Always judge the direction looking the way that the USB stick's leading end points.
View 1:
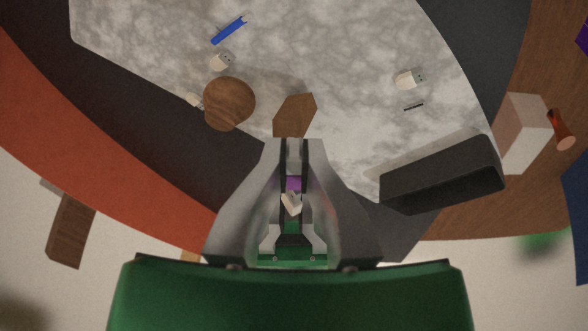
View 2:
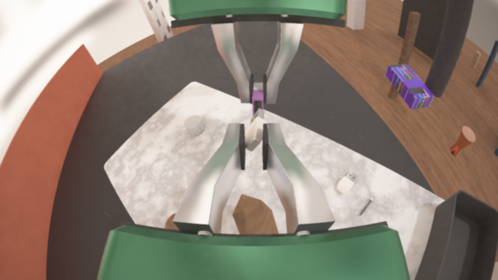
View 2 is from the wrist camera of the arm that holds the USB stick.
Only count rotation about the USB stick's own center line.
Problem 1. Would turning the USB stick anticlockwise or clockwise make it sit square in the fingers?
Anticlockwise
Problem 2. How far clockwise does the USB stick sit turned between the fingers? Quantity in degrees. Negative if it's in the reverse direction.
31
